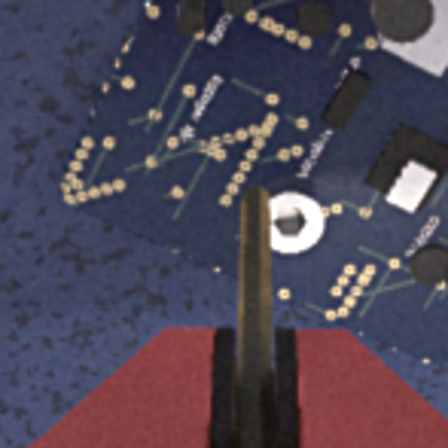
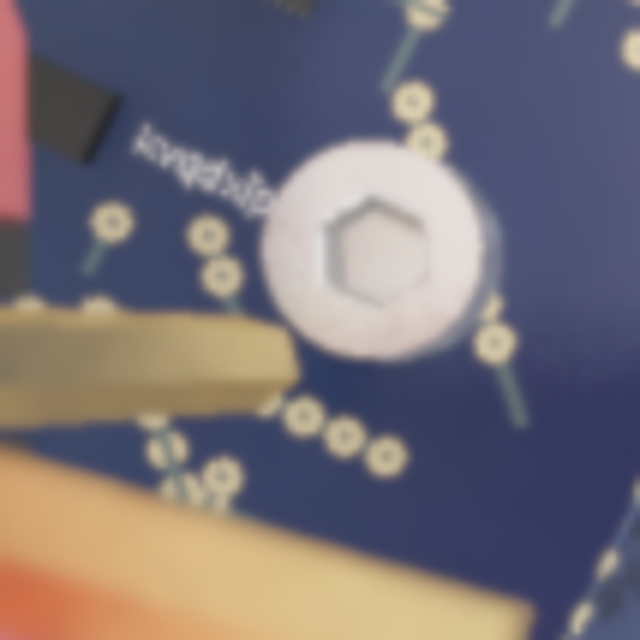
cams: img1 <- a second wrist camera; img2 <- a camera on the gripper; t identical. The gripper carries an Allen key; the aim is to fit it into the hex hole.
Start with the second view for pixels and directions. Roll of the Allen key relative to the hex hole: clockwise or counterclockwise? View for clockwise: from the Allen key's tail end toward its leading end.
Counterclockwise
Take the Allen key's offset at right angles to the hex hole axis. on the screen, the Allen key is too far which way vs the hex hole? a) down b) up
a
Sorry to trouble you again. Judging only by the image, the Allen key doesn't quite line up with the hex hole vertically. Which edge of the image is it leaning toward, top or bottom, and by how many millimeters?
Bottom, 4.8 mm
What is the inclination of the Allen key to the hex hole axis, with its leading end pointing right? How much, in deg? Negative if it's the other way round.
1
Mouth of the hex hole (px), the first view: (290, 223)
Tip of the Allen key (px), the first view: (255, 197)
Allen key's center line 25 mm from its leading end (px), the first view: (255, 290)
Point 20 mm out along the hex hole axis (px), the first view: (296, 298)
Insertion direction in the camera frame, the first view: [-0.02, -0.53, 0.85]
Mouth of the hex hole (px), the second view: (372, 250)
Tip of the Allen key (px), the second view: (253, 363)
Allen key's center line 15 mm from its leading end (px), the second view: (145, 365)
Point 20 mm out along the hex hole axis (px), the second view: (256, 221)
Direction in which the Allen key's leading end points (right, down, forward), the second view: [-0.02, -0.02, 1.00]
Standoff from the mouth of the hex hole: 1.4 mm
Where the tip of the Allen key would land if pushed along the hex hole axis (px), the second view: (262, 364)
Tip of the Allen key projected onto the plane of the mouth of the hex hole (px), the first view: (255, 192)
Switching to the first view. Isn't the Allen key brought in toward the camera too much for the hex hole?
Yes
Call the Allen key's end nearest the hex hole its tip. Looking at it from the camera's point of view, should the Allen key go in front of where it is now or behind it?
behind
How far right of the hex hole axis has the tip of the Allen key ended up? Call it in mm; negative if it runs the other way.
-4.4
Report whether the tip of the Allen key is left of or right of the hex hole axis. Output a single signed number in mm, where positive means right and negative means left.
-4.4
